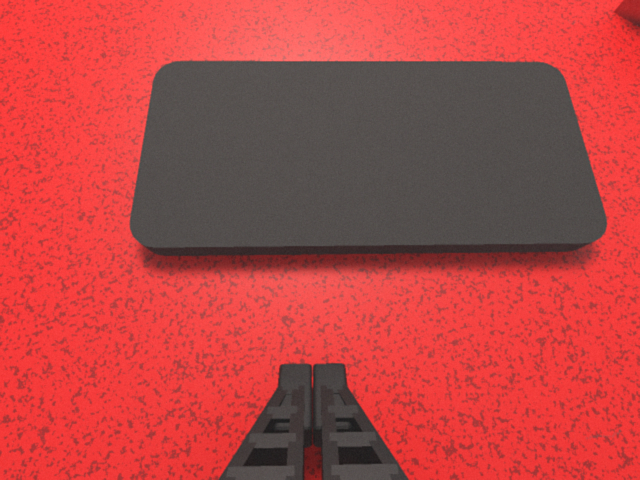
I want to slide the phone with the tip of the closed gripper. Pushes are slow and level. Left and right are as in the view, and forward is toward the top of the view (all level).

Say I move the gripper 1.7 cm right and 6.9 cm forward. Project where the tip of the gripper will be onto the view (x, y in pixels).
(360, 167)

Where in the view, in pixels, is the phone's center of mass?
(364, 151)

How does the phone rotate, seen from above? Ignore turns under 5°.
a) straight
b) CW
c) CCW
a

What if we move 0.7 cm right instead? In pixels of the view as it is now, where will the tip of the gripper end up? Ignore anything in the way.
(336, 372)

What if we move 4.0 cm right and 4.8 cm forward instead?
(430, 222)

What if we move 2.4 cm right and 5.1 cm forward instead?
(384, 214)
